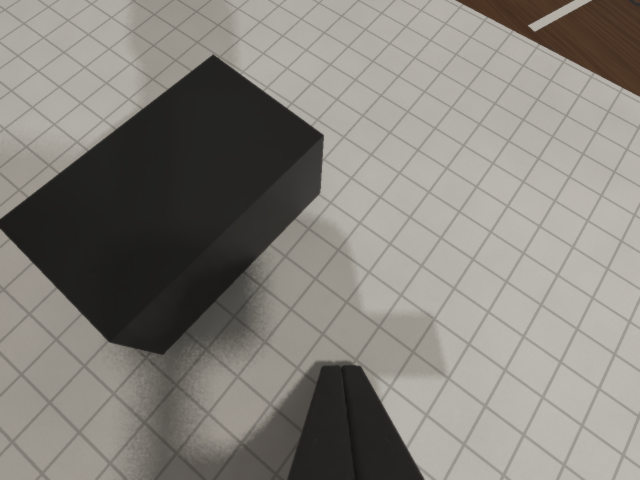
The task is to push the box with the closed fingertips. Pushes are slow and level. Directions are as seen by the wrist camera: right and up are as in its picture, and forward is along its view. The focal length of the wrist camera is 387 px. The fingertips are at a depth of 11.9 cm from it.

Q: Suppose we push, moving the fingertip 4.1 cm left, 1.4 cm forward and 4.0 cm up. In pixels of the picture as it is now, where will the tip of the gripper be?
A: [220, 243]

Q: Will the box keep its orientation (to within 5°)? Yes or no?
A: Yes

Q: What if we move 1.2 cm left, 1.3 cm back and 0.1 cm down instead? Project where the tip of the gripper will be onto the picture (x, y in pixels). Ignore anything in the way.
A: [299, 392]

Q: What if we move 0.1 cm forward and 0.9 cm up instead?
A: [340, 343]
